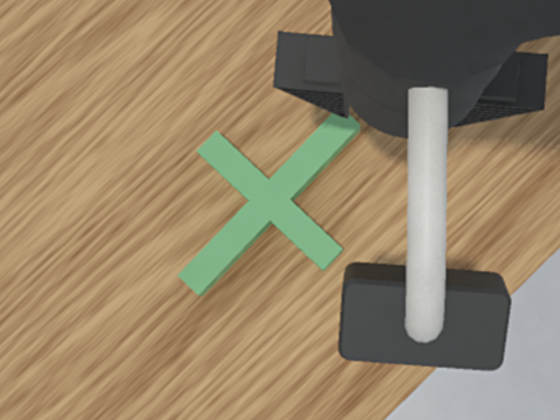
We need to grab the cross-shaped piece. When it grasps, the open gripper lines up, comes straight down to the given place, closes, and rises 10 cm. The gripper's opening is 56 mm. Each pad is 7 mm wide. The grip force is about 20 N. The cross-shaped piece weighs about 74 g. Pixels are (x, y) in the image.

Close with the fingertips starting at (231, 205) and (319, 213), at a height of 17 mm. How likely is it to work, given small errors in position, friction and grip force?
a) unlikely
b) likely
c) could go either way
c
